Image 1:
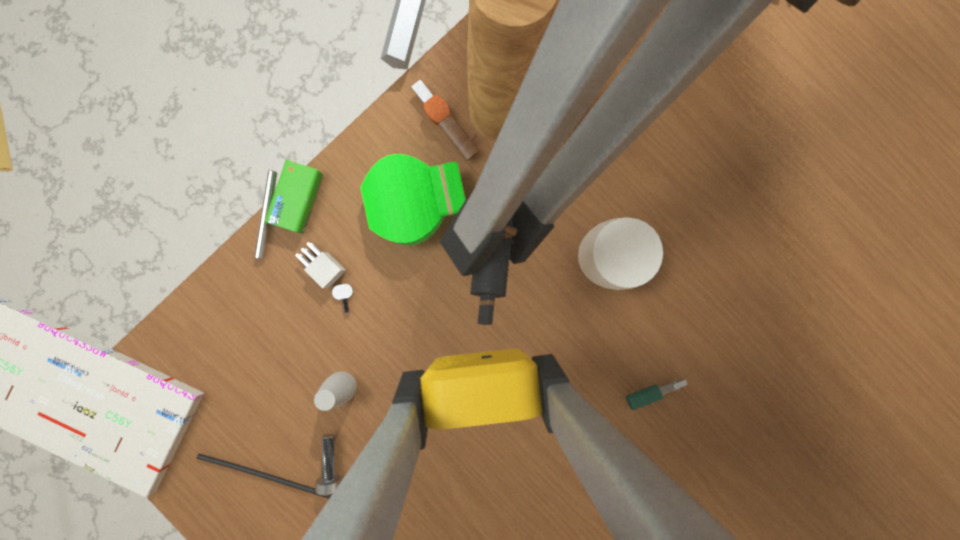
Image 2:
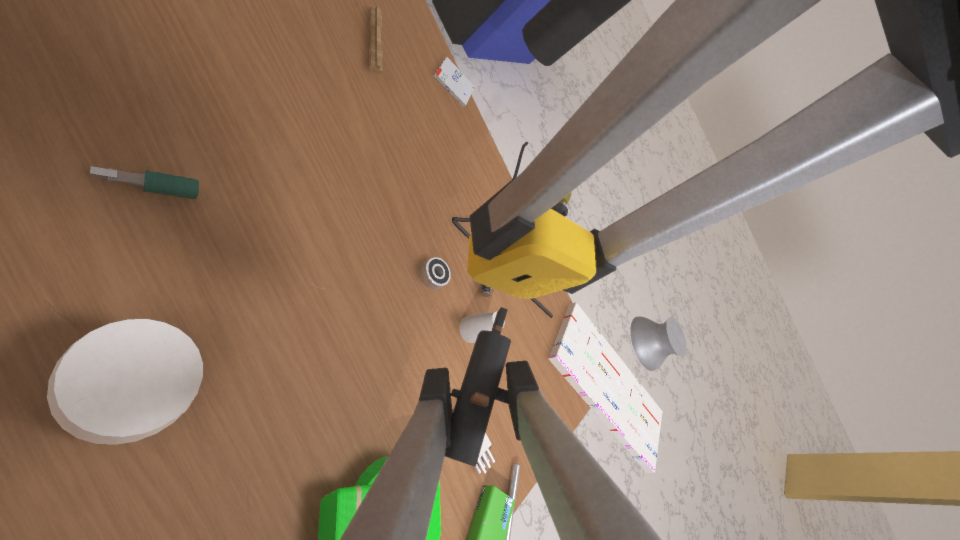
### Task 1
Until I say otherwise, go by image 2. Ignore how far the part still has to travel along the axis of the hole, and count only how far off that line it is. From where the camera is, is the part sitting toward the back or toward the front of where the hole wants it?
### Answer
back

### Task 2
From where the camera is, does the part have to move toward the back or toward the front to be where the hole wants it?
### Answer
front

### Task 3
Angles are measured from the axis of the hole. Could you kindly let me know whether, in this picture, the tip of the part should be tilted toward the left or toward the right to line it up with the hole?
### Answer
The tip should be tilted toward the left.

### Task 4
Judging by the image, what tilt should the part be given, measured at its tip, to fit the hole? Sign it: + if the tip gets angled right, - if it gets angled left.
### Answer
-14°

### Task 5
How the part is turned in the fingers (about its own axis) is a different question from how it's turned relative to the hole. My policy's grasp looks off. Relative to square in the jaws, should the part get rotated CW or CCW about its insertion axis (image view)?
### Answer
CCW

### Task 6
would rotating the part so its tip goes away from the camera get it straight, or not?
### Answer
no

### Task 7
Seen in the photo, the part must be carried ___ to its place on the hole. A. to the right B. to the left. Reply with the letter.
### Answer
A

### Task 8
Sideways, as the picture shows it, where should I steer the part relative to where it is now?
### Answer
Further right

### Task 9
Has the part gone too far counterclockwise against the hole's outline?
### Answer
Yes
